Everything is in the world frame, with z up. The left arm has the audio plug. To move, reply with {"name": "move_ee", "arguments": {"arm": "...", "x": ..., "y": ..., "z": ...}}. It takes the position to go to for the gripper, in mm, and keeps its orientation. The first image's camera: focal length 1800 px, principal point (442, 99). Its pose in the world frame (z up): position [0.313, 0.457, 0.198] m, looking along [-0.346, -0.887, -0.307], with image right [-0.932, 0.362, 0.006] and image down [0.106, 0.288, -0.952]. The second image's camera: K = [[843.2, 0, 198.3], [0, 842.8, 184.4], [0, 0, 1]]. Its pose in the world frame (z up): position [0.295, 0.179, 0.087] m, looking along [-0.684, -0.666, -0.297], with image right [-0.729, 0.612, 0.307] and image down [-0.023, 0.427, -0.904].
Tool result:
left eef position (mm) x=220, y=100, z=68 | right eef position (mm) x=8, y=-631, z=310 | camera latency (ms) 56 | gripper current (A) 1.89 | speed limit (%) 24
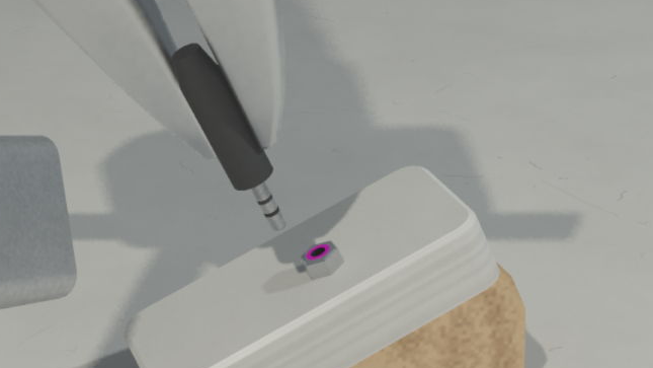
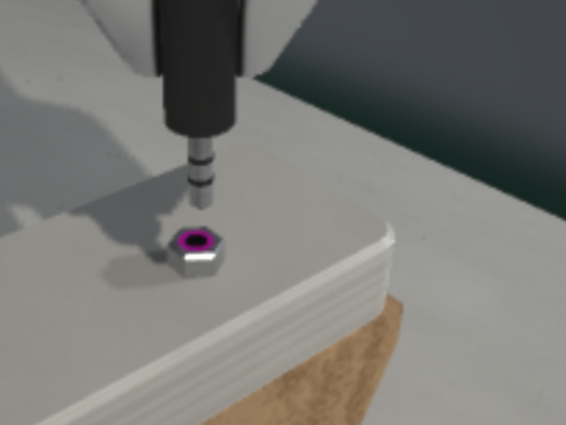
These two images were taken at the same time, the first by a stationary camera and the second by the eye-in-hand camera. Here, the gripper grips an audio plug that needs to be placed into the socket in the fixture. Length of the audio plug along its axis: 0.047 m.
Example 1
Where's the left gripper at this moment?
x=220, y=100, z=68
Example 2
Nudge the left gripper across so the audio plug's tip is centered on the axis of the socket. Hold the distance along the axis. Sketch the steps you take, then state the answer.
Now at x=220, y=100, z=68
Move by x=-6, y=-9, z=2
x: 220 - 6 = 214
y: 100 - 9 = 91
z: 68 + 2 = 70
=> {"name": "move_ee", "arguments": {"arm": "left", "x": 214, "y": 91, "z": 70}}
